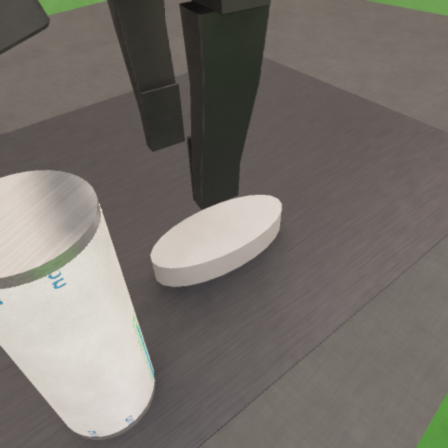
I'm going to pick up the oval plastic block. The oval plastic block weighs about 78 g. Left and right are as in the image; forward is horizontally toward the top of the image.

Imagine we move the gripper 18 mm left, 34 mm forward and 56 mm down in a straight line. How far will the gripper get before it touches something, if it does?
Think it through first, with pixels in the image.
Path of the gripper's tip: [188, 168] to [174, 202]
Height above the table: 83 mm to 27 mm
Nothing is in the way.
Answer: All the way
